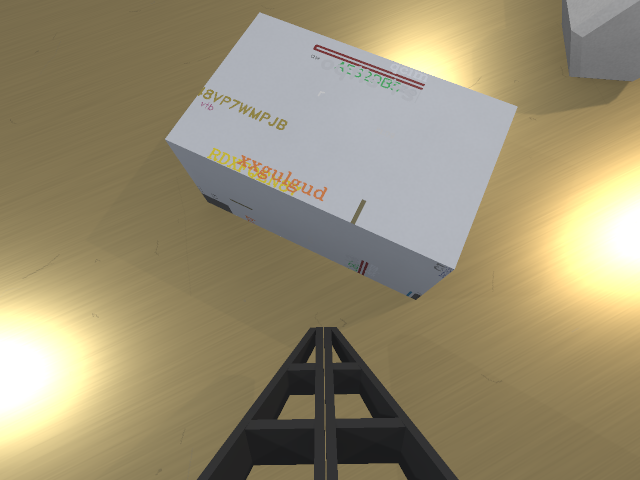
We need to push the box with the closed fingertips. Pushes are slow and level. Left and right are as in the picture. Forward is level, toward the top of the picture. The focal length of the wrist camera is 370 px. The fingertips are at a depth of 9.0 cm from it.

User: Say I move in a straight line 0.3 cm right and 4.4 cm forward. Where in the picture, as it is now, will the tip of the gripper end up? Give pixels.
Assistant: [334, 175]

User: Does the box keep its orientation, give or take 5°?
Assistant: Yes.
